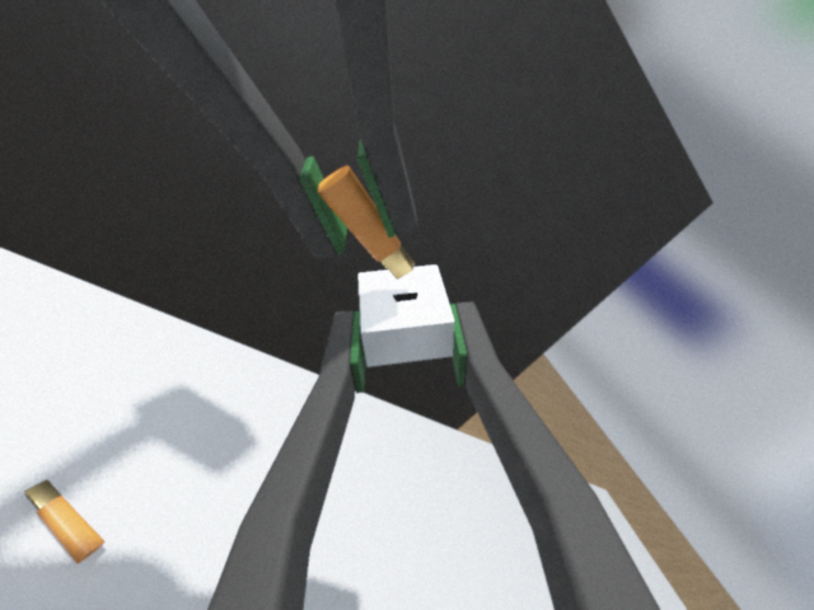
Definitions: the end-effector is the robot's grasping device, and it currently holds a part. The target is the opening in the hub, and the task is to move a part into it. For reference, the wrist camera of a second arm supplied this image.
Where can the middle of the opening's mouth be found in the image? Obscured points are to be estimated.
(405, 297)

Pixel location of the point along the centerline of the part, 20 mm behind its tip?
(372, 230)

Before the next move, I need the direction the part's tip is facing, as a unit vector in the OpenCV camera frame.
[0.50, 0.61, 0.62]

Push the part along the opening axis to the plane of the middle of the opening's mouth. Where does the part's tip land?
(405, 288)

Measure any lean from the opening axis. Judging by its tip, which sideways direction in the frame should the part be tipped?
Left

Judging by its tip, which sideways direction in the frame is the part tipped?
Right

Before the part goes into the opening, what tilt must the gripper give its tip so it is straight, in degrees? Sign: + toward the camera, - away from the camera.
+3.1°

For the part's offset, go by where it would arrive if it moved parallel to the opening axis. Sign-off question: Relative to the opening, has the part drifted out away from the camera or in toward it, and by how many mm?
Out away from the camera, 4.8 mm

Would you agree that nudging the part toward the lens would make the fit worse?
No
